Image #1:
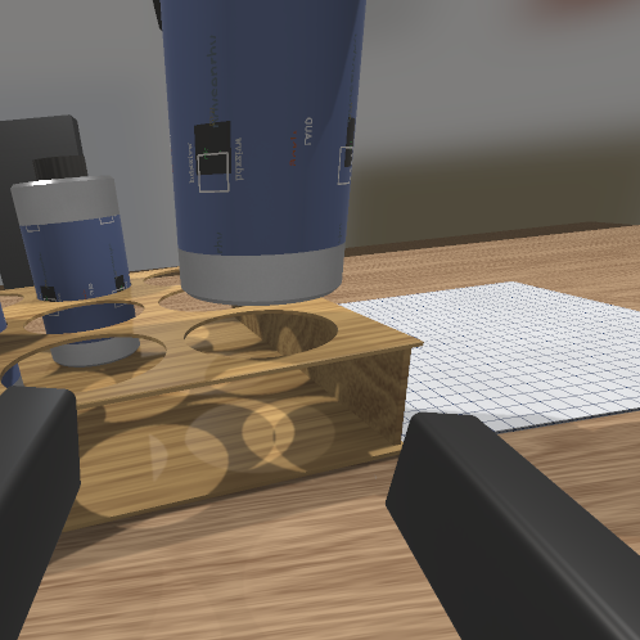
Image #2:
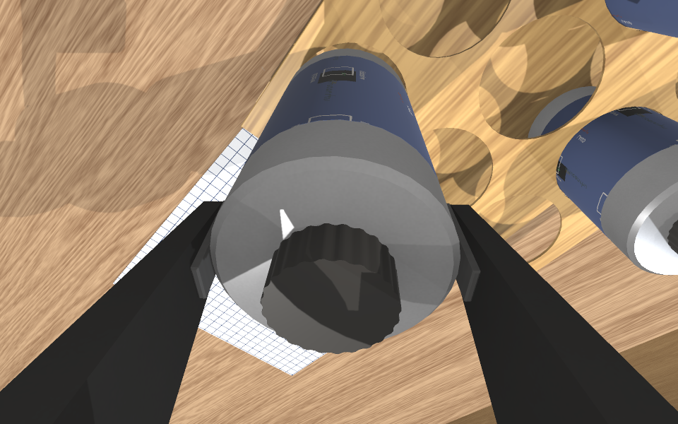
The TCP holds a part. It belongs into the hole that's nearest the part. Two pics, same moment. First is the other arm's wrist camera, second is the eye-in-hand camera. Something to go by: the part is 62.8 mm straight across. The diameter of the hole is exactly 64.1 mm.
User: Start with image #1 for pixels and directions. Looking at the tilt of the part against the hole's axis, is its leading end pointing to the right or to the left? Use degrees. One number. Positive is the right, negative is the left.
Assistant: -2.4
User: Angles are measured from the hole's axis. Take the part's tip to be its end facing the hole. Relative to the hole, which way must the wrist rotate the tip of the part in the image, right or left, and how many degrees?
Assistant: Right, 2.4 degrees
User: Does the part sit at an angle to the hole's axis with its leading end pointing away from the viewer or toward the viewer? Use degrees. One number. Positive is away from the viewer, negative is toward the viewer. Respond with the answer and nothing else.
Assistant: 0.6
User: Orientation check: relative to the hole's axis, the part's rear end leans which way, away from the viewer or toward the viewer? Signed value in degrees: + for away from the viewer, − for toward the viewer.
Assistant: -0.6
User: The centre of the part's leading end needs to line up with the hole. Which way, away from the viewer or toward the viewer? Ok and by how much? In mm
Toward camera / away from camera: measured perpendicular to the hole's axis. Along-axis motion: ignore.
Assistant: 3 mm away
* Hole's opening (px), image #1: x=259, y=330
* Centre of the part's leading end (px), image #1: x=259, y=286
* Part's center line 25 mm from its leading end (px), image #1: x=259, y=219
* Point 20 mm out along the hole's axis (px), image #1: x=257, y=283
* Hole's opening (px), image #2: x=349, y=105
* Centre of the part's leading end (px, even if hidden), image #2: x=345, y=114
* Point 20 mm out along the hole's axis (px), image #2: x=350, y=118
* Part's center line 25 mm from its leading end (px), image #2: x=344, y=134
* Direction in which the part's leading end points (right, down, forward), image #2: [0.04, -0.57, 0.82]
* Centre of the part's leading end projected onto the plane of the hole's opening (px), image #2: x=345, y=102
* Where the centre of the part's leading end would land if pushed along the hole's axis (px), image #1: x=261, y=332
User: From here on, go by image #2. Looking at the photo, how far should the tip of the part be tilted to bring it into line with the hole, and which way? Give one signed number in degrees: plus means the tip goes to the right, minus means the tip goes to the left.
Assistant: -2.4°
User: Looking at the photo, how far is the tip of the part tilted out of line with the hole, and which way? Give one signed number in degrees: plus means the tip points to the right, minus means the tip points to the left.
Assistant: 2.4°
